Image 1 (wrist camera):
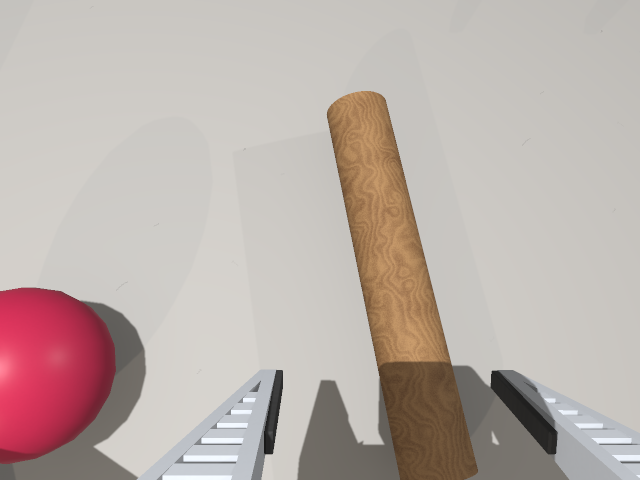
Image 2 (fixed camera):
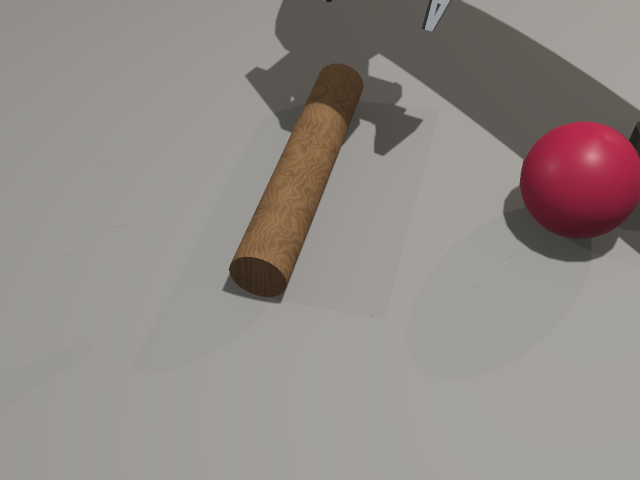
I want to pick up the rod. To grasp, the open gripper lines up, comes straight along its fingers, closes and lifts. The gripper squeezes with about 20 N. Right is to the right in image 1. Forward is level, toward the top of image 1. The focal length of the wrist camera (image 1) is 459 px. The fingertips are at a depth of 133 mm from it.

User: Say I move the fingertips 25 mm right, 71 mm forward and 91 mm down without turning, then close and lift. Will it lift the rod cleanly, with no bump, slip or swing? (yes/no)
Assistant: yes

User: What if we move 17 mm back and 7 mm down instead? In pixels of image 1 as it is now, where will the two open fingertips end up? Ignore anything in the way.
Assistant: (283, 440) and (488, 440)

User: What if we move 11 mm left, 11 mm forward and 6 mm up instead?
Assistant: (243, 338) and (454, 339)

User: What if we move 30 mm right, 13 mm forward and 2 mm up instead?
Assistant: (385, 330) and (588, 331)

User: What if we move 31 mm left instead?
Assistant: (176, 378) and (385, 378)

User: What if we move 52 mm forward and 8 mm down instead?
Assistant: (288, 218) and (464, 220)

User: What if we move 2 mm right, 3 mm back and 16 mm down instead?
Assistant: (291, 388) and (477, 388)

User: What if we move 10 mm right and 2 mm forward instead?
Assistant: (316, 371) and (522, 371)

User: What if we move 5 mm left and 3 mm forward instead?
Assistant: (267, 367) and (473, 367)
